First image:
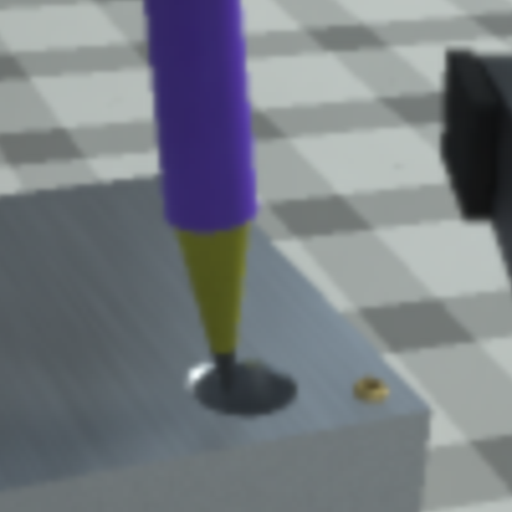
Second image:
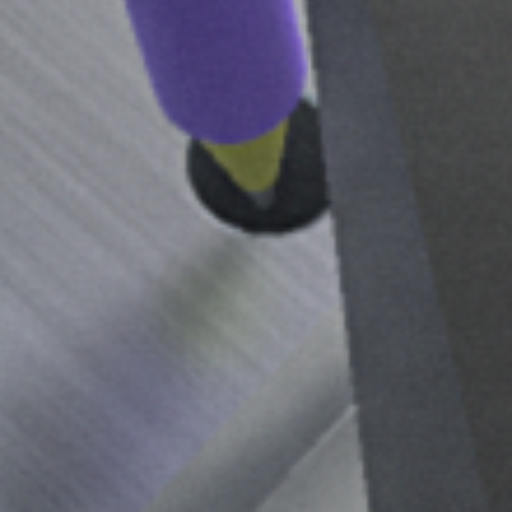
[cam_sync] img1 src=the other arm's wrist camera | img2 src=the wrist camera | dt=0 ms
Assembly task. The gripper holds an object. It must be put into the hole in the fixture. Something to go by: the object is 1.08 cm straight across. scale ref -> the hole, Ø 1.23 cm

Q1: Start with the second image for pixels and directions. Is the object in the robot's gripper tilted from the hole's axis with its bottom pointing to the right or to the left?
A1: Right
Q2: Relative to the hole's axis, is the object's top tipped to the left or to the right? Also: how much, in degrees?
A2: Left, 8 degrees
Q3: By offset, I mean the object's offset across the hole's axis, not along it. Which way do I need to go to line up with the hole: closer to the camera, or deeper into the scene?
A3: Deeper into the scene.
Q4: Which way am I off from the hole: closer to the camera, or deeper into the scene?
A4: Closer to the camera.
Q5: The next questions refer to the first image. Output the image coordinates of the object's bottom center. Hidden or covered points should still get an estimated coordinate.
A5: (226, 390)
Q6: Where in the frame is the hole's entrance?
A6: (242, 387)
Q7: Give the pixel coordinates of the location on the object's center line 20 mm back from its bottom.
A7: (213, 235)
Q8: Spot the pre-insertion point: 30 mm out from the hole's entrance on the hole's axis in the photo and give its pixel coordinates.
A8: (257, 161)
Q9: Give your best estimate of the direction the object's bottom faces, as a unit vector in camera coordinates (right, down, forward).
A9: [0.08, 0.93, 0.35]
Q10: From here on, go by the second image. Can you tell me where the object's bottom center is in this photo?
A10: (264, 201)
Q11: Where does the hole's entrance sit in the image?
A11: (265, 158)
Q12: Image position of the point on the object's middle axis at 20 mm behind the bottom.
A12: (233, 89)
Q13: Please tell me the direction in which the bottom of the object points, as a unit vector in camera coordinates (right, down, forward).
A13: [0.14, 0.52, 0.84]
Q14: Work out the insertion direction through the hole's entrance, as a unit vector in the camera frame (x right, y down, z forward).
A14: [0.00, 0.52, 0.85]
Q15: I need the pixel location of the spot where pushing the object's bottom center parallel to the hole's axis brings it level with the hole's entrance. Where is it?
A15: (263, 210)
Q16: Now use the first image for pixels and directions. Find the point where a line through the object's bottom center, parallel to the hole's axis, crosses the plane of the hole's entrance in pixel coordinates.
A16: (226, 402)
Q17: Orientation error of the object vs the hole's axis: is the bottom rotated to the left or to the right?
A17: Right
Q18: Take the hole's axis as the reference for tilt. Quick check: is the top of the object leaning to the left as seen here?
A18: Yes.
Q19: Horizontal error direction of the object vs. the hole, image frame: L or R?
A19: L
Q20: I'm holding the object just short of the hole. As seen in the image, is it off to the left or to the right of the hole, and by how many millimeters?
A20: To the left, 1.8 mm
